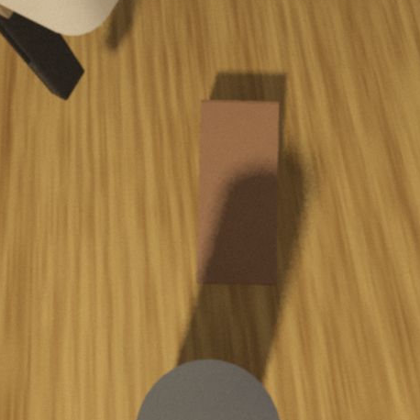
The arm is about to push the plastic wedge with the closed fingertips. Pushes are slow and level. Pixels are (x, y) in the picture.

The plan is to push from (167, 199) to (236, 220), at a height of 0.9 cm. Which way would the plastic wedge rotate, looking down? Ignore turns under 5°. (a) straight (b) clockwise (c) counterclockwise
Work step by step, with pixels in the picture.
In the picture, it goes mostly right.
The center of mass is at (237, 173).
The push's line passes below the center of mass.
Pushing right, below the center of mass, turns it counterclockwise.
Answer: c
